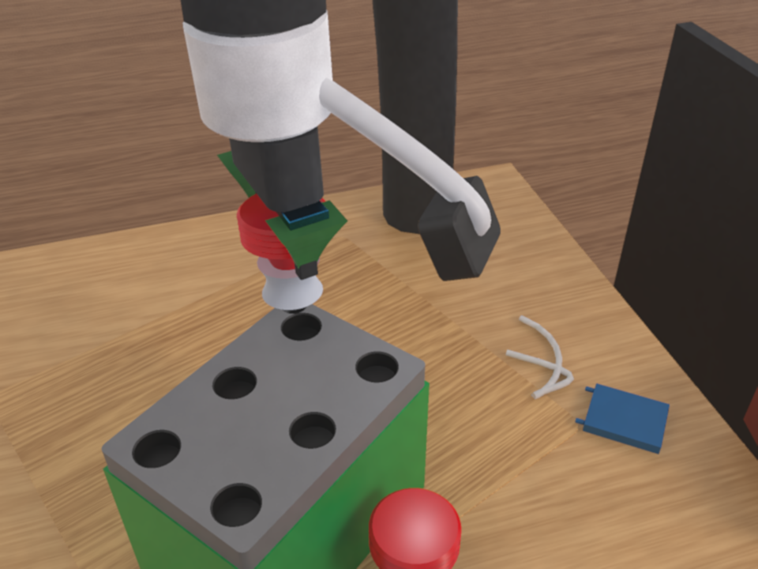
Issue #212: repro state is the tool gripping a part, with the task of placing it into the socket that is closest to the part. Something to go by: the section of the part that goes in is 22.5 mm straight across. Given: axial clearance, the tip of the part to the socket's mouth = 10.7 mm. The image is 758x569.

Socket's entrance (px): x=301, y=326
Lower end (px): x=294, y=305
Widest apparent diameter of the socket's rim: 38 px
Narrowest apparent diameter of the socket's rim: 26 px
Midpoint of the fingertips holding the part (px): x=286, y=245
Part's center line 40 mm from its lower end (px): x=288, y=255
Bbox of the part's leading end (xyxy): [281, 297, 307, 313]
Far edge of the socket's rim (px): x=300, y=313
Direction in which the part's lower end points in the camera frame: [0.04, 0.80, 0.60]
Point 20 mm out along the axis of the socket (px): x=299, y=303
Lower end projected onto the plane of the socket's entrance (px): x=295, y=317
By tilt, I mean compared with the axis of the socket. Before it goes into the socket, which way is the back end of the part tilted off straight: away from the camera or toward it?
The back end is tilted 3.5° away from the camera.
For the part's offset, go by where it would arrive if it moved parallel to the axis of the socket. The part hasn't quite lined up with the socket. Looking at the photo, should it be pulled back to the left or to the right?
It should be pulled back to the right.
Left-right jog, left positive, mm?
-3.2 mm
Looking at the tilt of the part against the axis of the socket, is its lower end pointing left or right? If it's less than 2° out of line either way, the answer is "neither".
neither
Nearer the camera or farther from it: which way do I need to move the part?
Nearer the camera.
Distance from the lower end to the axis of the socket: 9.7 mm
